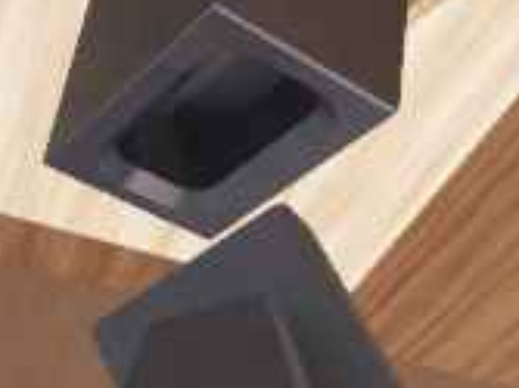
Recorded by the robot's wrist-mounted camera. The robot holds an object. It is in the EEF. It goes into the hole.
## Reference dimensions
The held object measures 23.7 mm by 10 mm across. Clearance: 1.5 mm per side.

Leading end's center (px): [203, 280]
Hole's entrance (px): [211, 141]
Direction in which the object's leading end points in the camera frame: [-0.48, -0.76, 0.44]
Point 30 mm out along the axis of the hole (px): [164, 386]

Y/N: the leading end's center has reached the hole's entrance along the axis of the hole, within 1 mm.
No
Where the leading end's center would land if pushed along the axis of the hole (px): [229, 138]

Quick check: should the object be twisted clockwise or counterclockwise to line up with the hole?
counterclockwise

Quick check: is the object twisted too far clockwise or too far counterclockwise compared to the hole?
clockwise

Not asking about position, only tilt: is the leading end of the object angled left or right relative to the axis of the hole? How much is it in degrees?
32° left

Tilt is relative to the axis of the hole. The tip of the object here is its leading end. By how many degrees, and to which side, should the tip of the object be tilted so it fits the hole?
32° to the right

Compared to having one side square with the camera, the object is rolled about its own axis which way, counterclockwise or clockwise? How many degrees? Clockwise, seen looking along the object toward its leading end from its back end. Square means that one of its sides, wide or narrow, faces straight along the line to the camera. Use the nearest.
14° counterclockwise

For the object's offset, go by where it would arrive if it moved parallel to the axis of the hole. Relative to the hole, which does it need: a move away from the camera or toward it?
away

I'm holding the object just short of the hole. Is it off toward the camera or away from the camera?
It's off toward the camera.
